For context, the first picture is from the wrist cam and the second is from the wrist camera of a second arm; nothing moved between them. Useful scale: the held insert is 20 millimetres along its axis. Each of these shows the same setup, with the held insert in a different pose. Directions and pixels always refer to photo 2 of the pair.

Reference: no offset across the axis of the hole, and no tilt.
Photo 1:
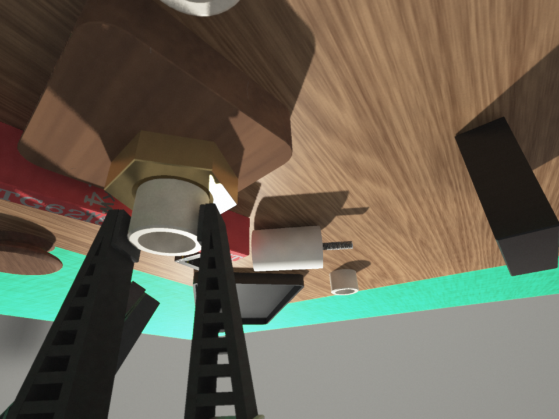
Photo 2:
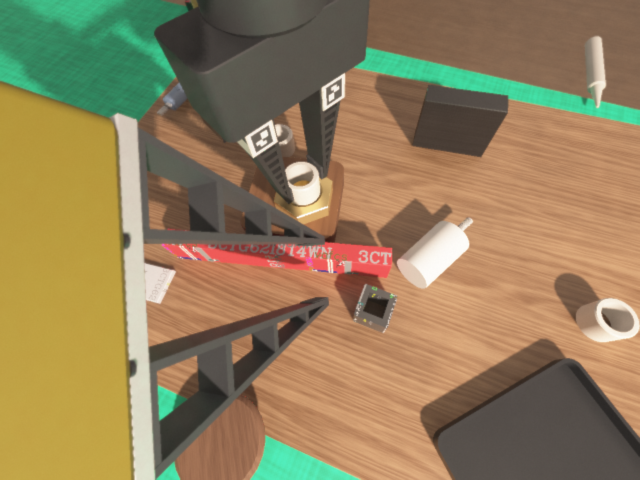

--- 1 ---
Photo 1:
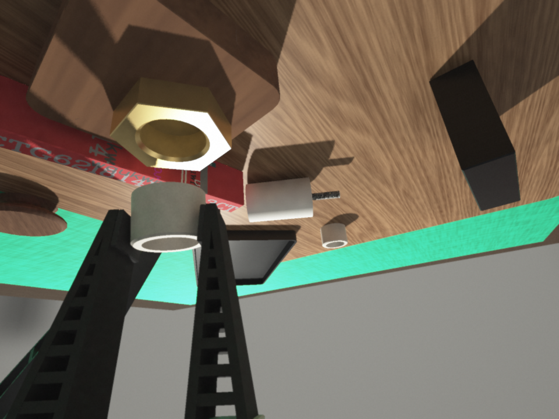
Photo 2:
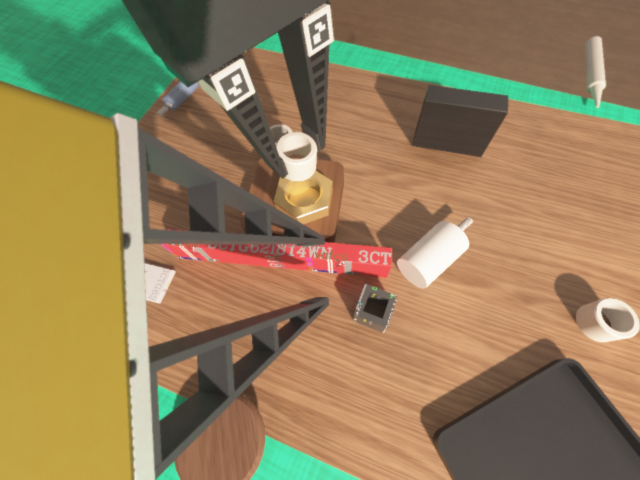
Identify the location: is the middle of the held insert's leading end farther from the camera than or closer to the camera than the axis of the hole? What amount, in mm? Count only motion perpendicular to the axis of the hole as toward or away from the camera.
farther, 3 mm
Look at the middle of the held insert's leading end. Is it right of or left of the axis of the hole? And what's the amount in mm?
left, 1 mm

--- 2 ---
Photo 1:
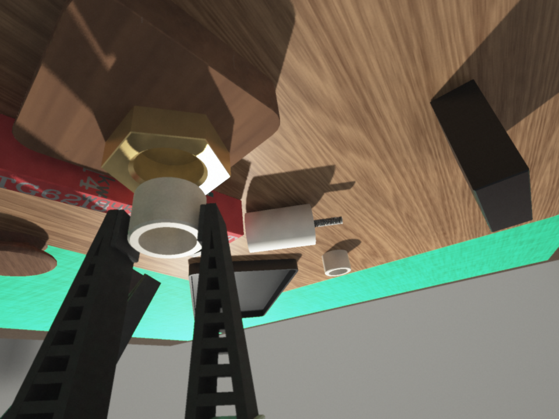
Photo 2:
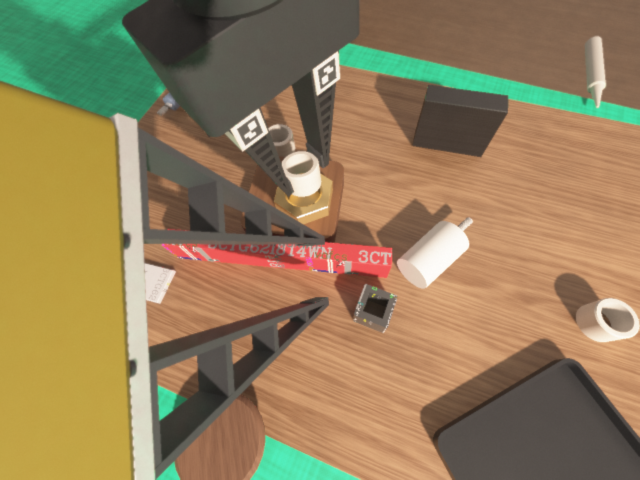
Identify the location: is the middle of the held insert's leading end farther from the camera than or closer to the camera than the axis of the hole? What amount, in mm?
closer, 1 mm
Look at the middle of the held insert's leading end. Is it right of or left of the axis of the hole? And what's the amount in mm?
right, 1 mm
